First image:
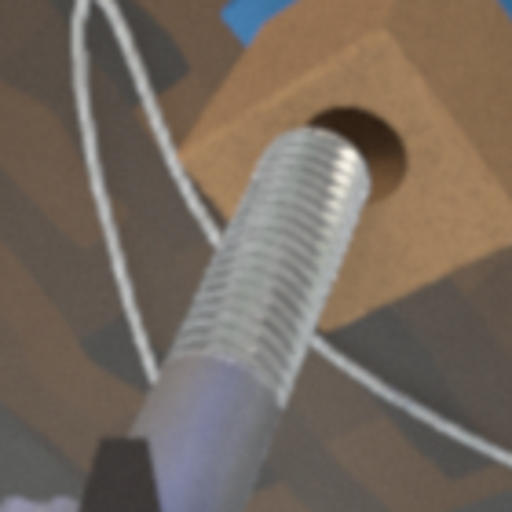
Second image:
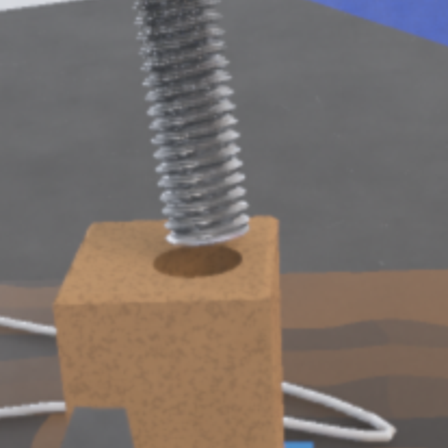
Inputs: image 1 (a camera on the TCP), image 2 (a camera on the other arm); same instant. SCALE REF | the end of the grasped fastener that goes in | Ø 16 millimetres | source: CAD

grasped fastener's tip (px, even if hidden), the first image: (317,169)
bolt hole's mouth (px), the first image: (351,156)
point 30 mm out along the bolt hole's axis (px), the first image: (304,270)
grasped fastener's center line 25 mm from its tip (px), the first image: (266,286)
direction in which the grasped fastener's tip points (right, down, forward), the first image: [0.35, -0.76, 0.56]
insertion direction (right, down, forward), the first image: [0.32, -0.66, 0.68]
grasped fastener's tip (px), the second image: (208,236)
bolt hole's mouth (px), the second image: (197,260)
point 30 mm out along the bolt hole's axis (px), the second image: (187,96)
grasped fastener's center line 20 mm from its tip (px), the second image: (193,126)
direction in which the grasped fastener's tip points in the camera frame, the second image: [0.16, 0.92, 0.36]
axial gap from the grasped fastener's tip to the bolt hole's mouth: 3.1 mm
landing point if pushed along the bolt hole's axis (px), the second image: (209,252)
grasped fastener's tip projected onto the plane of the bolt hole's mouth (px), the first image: (321,159)
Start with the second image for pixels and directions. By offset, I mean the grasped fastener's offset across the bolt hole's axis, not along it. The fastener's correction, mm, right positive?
-2.3 mm
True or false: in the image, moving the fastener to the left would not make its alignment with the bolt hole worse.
True
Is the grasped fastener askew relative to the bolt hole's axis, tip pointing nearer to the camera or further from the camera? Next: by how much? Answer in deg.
8° nearer
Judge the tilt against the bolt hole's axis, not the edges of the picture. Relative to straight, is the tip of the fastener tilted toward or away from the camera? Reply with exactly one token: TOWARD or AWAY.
TOWARD
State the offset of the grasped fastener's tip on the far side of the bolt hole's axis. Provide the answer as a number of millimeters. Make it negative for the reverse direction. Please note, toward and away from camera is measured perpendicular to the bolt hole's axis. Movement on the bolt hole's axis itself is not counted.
3.9
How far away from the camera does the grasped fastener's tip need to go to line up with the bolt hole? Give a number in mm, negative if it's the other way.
-3.9
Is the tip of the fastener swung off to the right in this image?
Yes.
